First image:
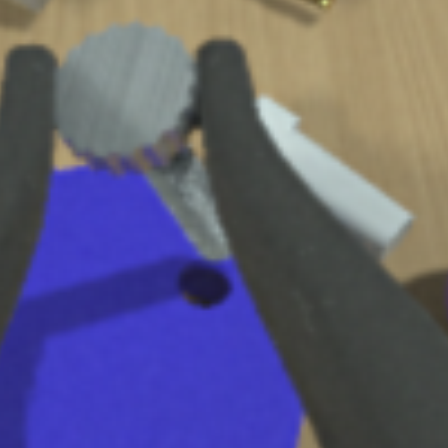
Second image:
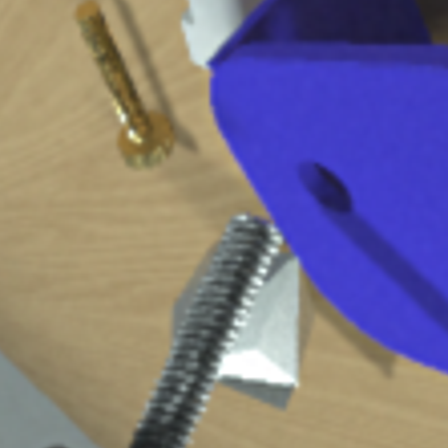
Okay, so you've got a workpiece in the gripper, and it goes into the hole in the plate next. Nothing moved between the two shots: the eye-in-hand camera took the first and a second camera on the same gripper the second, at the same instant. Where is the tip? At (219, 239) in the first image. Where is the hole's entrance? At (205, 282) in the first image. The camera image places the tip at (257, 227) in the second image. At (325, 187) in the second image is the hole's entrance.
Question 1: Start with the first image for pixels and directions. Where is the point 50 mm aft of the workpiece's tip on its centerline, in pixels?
(125, 95)

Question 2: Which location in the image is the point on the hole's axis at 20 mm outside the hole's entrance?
(208, 219)

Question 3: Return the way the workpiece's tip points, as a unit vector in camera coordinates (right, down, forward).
[0.27, 0.52, 0.81]

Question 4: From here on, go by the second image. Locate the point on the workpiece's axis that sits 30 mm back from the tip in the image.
(165, 428)

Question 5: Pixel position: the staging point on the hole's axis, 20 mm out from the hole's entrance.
(221, 298)

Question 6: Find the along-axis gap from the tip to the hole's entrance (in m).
0.0093 m

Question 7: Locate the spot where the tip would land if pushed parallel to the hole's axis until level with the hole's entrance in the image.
(304, 177)

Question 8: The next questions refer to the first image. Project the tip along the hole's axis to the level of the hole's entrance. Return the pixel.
(217, 267)

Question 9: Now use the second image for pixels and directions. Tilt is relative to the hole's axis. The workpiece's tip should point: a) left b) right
b

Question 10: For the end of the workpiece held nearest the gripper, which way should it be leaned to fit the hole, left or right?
left

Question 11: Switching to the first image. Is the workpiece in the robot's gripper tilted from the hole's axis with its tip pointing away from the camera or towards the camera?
away

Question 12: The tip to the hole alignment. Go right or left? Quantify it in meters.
left, 0.0019 m
